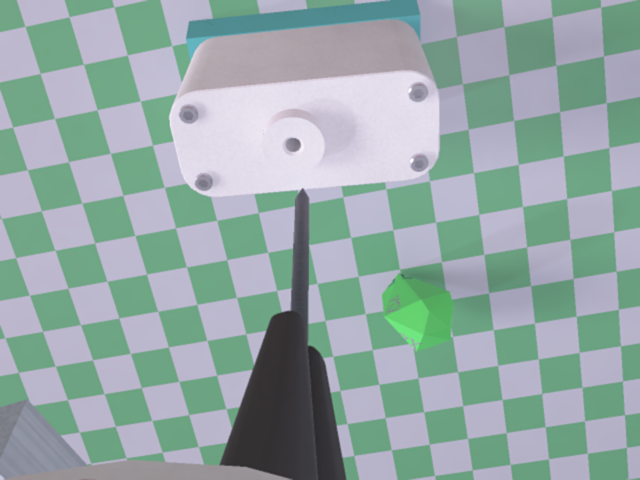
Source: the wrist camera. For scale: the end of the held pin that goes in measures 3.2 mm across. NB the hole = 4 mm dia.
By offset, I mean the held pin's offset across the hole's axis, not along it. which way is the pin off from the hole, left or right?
right
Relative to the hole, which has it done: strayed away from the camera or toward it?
away
